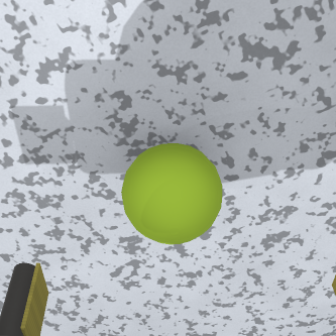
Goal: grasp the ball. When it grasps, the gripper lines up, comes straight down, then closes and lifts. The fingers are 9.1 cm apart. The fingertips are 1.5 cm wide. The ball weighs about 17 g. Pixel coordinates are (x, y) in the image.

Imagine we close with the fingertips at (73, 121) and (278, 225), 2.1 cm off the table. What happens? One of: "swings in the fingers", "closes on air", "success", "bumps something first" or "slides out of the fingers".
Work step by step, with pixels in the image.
Way in: clear.
The fingers overlap it by 1.7 cm from their tips.
Width at the pads: 3.6 cm
Once gripped, the pads press on it about 15° from head-on.
Weight: about 17 g
Center of mass: (172, 193), 1.0 cm horizontally from the middle of where it's gripped
The pads can hold that.
Answer: success
